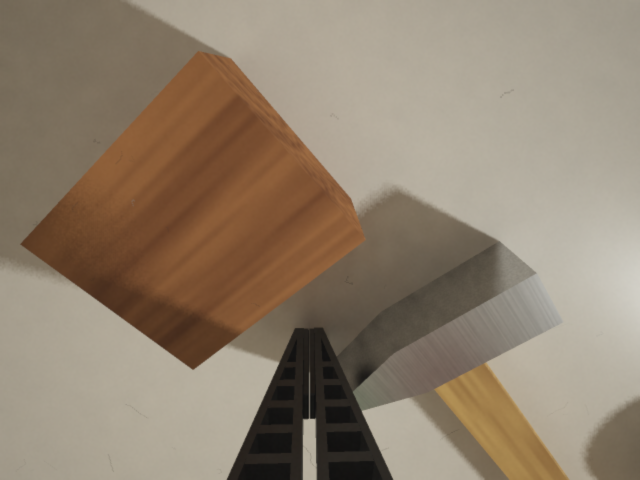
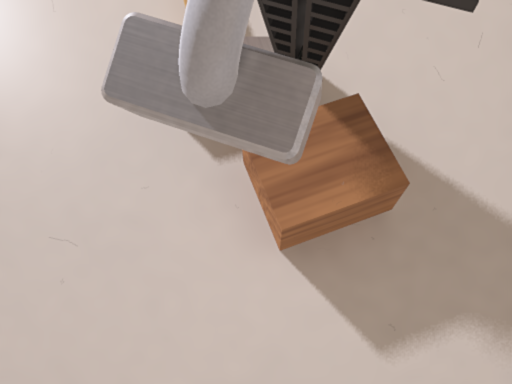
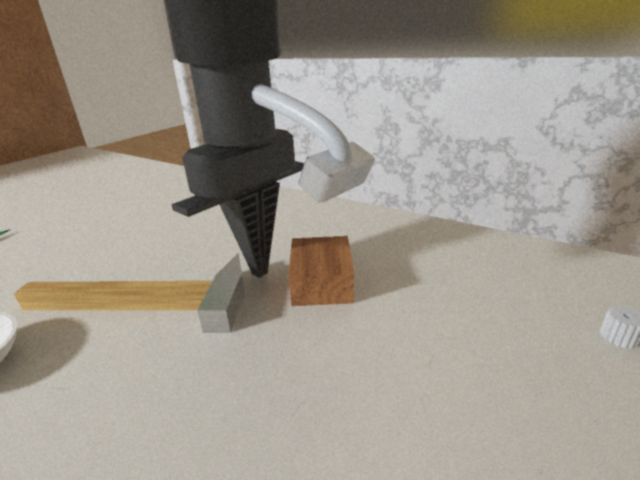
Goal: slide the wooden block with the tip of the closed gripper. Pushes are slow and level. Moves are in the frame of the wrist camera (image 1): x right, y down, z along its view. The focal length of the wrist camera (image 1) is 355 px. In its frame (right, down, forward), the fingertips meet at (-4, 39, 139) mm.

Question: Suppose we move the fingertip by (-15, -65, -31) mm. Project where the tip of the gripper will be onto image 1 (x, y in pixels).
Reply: (255, 153)

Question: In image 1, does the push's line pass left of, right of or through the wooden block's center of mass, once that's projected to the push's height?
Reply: Right of it

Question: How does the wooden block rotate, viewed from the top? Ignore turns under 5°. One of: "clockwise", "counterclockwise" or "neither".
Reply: counterclockwise
